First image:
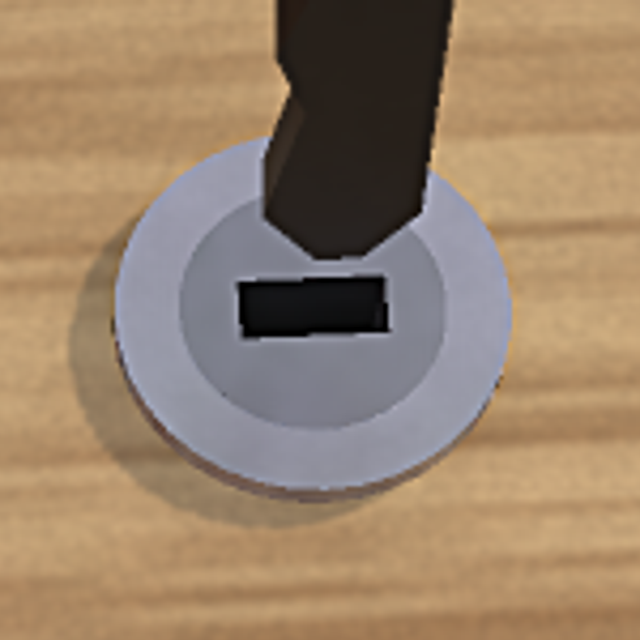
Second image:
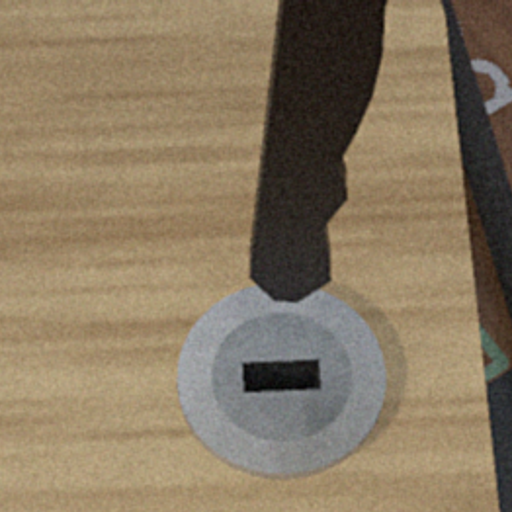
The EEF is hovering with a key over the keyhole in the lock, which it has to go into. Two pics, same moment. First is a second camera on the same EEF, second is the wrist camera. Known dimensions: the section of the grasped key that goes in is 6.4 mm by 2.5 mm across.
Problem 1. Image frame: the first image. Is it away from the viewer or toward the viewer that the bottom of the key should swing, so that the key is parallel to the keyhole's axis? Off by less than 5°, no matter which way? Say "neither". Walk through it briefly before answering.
If it were straight, the key would be seen about 34° from end-on
It's seen about 34° from end-on
Its upper end leans 34 - 34 = 0°
Final answer: neither
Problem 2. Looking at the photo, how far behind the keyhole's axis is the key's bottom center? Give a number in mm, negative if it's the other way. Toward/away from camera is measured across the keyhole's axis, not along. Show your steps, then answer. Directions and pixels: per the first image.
The first image: bottom at (337, 232), keyhole at (313, 307)
The second image: bottom at (286, 288), keyhole at (281, 376)
Let g be the gap along the axis, d the offset away from the first image's camera, and s the offset to the right in the first image
s ≈ 0.5 mm
In the first image it looks 3.0 mm out along the axis: 0.53 g + 0.85 d = 3.0
In the second image it looks 6.7 mm out along the axis: 0.49 g - 0.87 d + 0.06 s = 6.7
Solving: g = 9.4 mm, d = -2.4 mm
Final answer: -2.4
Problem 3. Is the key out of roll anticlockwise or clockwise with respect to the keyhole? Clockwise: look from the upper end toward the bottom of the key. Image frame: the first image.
Clockwise
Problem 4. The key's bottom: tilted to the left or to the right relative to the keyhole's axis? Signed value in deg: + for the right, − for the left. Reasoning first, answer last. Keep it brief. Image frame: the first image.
Bottom at (337, 232)
10 mm back along its center line: (351, 71)
If it were straight, that would be at (365, 70)
The difference has a component of 13.6 px to the left
At about 27.24 px/mm, that's 13.6 / 27.24 = 0.5 mm
Its upper end leans asin(0.5 / 10) = 3° that way, so its bottom points to the right
Final answer: 3
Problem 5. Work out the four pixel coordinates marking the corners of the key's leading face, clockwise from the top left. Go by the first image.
(313, 206), (359, 205), (361, 258), (314, 259)
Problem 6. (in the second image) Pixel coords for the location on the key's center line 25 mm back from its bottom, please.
(332, 31)
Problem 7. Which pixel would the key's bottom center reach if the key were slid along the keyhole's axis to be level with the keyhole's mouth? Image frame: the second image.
(280, 351)
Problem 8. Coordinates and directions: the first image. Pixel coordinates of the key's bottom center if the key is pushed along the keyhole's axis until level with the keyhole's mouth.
(315, 355)
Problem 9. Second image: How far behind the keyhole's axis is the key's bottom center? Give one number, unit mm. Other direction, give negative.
2.4
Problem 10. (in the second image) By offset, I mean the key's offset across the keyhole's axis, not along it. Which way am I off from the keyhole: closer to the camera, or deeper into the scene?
Deeper into the scene.
